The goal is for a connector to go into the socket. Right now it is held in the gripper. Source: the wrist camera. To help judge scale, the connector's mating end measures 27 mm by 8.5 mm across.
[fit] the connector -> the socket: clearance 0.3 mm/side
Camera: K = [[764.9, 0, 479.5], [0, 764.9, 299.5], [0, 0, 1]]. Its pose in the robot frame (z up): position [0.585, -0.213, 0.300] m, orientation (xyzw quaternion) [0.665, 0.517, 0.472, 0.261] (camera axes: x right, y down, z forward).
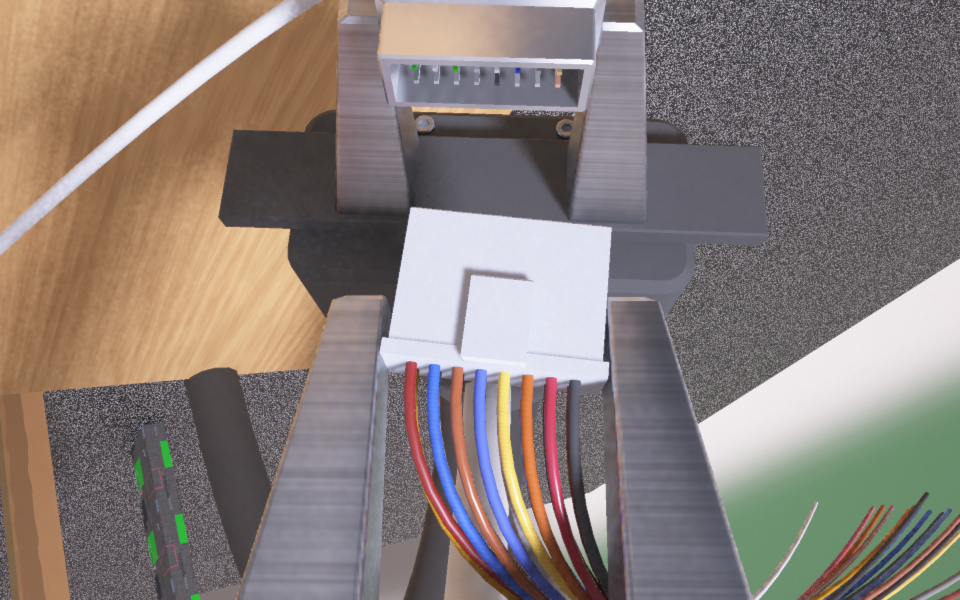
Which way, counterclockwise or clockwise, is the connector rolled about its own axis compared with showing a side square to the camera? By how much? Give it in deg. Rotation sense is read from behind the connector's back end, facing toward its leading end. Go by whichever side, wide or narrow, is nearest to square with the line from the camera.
counterclockwise, 2°

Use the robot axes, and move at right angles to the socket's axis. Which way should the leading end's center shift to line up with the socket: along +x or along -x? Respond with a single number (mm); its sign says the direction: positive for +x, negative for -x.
-2.9

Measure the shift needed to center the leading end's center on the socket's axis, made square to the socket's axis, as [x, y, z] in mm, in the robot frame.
[-2.9, -4.0, -1.4]

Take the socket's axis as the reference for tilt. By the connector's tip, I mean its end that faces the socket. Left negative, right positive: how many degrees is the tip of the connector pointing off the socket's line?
4°

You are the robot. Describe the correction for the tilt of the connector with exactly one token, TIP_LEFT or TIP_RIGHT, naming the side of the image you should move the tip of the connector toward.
TIP_LEFT

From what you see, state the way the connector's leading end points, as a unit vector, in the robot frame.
[-0.09, 0.47, -0.88]

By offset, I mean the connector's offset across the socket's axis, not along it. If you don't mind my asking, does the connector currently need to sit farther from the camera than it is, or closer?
closer

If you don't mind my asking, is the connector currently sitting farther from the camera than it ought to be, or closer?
farther
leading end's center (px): x=509, y=229
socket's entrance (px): x=486, y=86
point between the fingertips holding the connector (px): x=495, y=304
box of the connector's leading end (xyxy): [411, 205, 611, 252]
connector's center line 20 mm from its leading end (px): x=493, y=367
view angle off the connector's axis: 64°
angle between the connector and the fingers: 6°
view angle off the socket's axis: 54°
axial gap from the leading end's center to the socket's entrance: 21.6 mm
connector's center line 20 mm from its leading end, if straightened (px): x=504, y=368
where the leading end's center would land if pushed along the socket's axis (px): x=514, y=98
